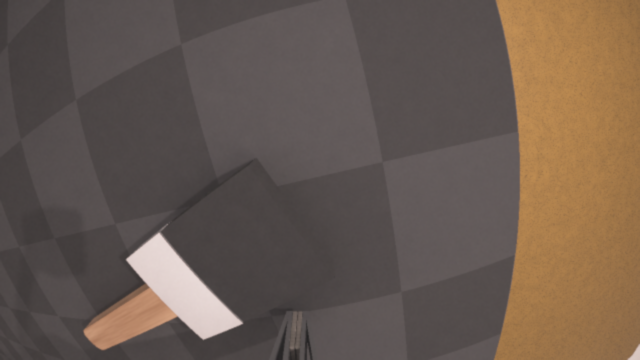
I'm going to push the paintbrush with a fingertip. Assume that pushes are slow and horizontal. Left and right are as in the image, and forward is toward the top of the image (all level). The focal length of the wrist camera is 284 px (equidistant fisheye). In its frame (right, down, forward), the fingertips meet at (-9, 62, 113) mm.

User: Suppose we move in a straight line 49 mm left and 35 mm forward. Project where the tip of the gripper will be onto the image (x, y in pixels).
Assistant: (177, 251)

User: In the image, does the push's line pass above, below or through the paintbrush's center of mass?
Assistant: Above it

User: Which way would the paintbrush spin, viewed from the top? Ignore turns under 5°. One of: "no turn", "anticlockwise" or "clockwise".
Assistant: anticlockwise
